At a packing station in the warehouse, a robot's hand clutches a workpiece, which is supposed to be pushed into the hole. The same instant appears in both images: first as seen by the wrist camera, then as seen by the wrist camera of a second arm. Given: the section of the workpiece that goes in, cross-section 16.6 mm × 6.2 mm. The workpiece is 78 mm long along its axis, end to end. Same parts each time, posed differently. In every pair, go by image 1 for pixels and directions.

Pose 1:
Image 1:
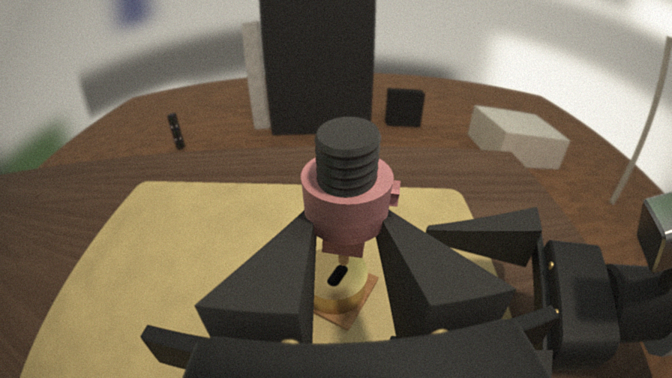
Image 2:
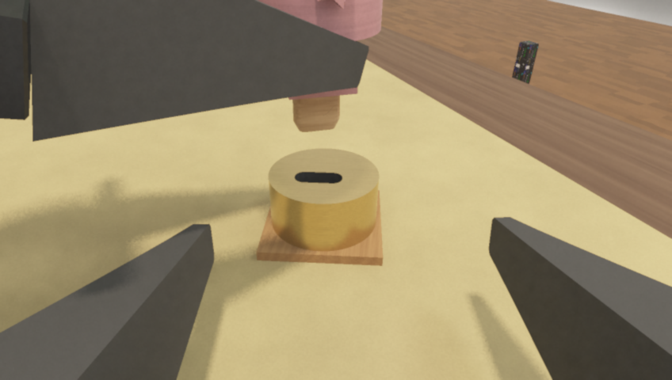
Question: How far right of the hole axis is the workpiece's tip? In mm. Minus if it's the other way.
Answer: 4.4

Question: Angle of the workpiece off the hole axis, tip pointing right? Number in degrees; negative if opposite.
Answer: 0

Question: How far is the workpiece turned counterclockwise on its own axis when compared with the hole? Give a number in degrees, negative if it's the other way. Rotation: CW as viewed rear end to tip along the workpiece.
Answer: 19

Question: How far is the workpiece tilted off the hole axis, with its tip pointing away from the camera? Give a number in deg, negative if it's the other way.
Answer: 0

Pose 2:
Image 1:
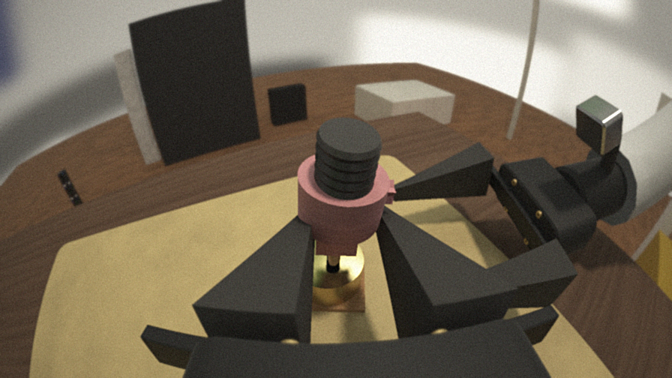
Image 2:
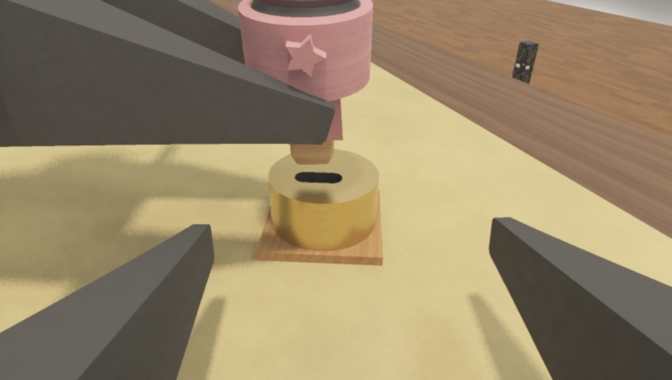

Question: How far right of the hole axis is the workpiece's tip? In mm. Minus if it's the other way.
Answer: -0.1

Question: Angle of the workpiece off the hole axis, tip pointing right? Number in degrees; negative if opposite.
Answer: -6

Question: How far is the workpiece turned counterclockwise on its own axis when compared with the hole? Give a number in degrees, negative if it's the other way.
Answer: 4

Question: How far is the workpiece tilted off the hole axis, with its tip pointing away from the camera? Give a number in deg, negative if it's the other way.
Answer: 1
